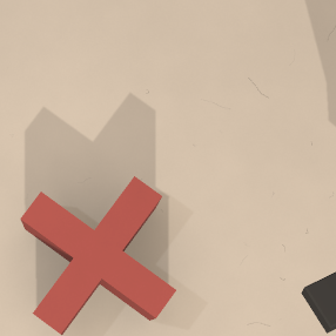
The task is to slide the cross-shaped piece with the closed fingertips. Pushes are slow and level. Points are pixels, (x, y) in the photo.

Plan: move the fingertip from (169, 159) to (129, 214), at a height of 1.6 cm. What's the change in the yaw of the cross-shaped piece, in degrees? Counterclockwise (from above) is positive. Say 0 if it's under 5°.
0

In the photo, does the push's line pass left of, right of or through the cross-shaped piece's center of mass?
Through it

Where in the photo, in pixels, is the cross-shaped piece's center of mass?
(97, 258)

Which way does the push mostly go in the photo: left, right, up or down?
down
